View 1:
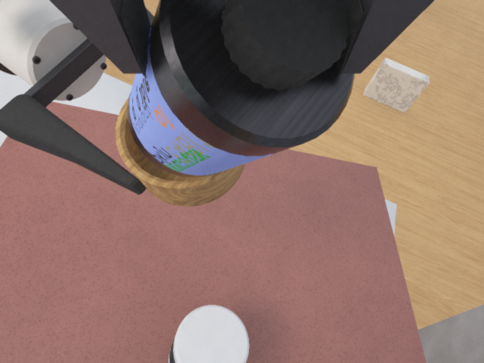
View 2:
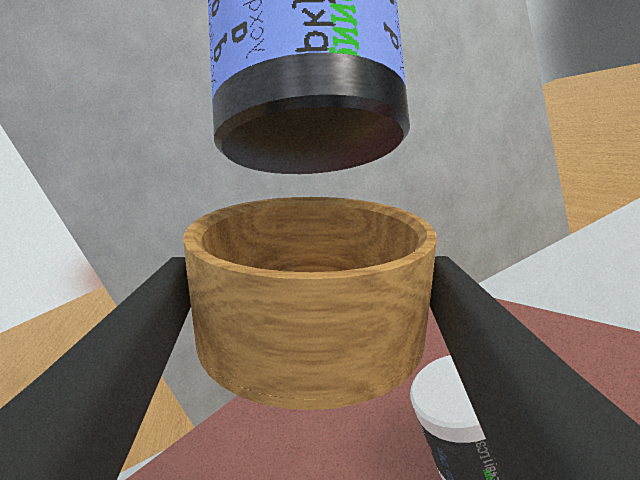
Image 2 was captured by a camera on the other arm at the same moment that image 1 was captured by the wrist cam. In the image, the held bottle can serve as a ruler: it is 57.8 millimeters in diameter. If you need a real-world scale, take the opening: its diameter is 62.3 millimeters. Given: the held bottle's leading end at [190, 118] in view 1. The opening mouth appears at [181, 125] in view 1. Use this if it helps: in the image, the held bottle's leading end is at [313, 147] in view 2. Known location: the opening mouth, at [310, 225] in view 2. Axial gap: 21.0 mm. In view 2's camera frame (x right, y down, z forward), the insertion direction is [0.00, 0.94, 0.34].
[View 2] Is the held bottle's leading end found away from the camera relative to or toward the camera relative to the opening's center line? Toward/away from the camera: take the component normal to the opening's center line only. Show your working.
View 2: leading end at [313, 147], opening at [310, 225]
View 1: leading end at [190, 118], opening at [181, 125]
Let g be the gap along the axis, d the offset away from view 2's camera, and s the offset to the right in view 2
s ≈ 0.7 mm
In view 2 it looks 23.3 mm out along the axis: 0.95 g + 0.3 d = 23.3
In view 1 it looks 2.3 mm out along the axis: 0.5 g - 0.73 d - 0.46 s = 2.3
Solving: g = 21.1 mm, d = 10.9 mm
=> Away
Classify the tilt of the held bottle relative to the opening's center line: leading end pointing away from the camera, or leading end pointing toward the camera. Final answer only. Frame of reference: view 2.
Toward
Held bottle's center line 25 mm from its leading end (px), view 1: [206, 102]
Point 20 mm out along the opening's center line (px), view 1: [174, 105]
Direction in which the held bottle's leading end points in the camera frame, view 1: [-0.40, 0.09, 0.91]
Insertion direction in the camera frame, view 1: [0.00, 0.33, 0.94]
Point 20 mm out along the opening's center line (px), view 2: [310, 156]
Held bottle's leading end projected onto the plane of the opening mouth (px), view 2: [312, 214]
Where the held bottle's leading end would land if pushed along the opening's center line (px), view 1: [195, 137]
